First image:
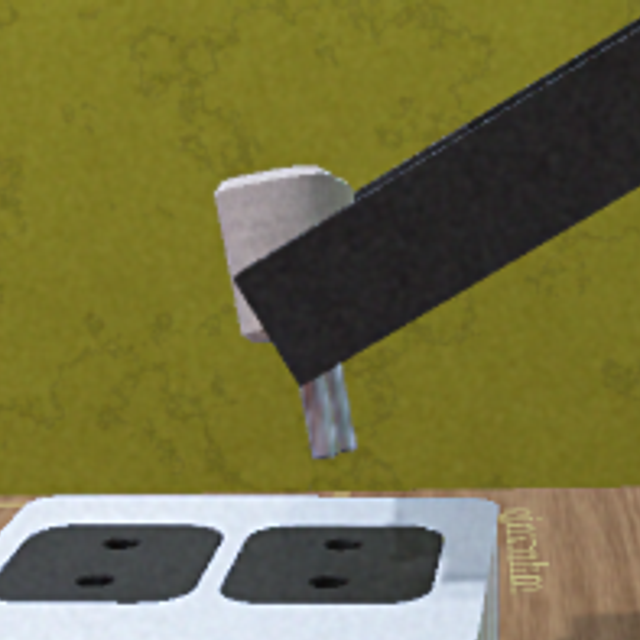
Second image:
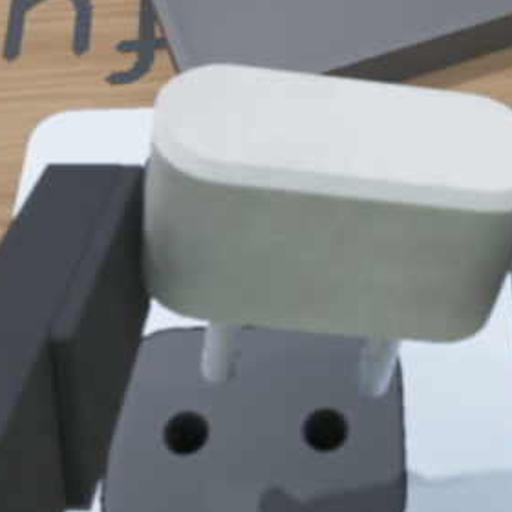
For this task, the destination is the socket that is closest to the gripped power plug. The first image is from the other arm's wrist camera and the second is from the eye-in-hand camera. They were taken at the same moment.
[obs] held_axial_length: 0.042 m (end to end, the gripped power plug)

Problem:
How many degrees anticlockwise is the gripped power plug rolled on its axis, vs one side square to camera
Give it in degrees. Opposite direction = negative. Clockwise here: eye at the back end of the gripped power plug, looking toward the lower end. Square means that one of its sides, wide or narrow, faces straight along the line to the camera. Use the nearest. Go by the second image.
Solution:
+10

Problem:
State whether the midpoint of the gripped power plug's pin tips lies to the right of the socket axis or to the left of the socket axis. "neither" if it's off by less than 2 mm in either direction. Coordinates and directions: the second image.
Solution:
right

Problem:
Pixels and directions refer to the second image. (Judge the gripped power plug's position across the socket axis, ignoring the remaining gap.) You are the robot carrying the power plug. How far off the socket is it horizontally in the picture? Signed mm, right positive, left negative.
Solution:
+6.4 mm

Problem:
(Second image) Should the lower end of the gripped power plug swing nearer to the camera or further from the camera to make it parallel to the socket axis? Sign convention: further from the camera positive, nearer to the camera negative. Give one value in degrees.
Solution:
+7

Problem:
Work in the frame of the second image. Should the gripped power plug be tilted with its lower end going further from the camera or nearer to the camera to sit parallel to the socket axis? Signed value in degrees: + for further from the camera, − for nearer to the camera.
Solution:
+7
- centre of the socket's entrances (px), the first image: (335, 562)
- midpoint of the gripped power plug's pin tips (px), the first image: (335, 454)
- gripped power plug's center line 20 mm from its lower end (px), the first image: (312, 327)
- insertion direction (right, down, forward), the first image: [0.01, 0.92, 0.40]
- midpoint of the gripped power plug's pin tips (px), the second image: (294, 377)
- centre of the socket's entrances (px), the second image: (255, 431)
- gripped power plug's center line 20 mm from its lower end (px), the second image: (319, 272)
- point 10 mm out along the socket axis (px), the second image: (247, 399)
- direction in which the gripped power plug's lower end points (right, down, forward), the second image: [-0.16, 0.74, 0.65]
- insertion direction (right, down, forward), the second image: [0.05, 0.63, 0.78]
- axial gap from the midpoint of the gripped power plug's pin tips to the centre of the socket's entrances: 15.8 mm
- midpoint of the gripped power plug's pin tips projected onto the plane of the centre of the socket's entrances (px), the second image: (303, 429)
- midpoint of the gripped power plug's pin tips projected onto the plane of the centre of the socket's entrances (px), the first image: (340, 549)

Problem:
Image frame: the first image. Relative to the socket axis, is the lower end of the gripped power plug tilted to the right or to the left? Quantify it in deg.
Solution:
8 deg right
